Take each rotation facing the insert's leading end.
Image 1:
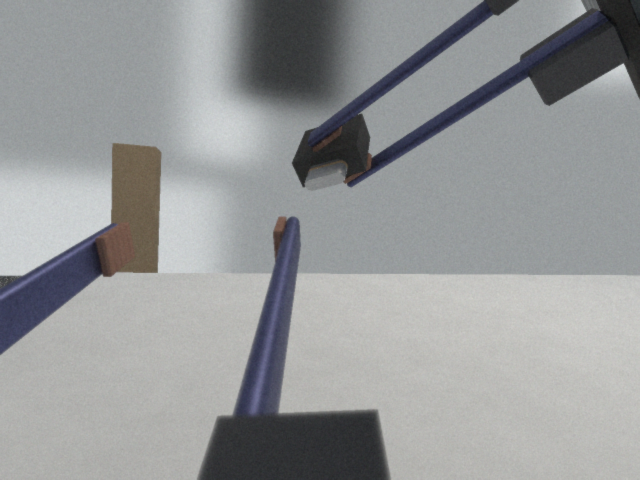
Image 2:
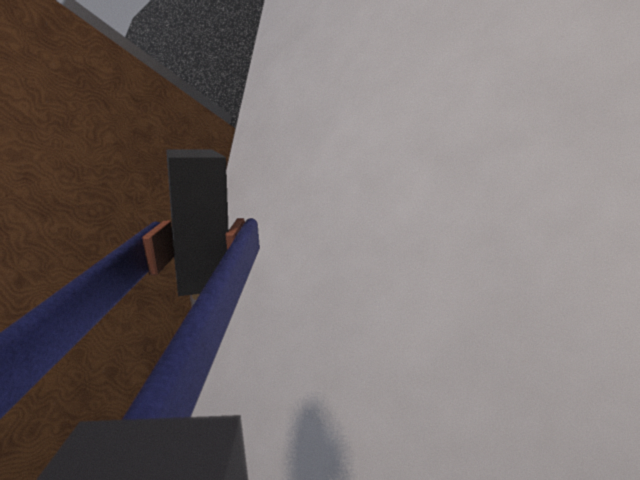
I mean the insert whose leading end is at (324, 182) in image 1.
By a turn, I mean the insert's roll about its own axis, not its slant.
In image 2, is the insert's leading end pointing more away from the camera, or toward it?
away
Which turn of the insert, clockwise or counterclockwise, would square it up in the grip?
counterclockwise
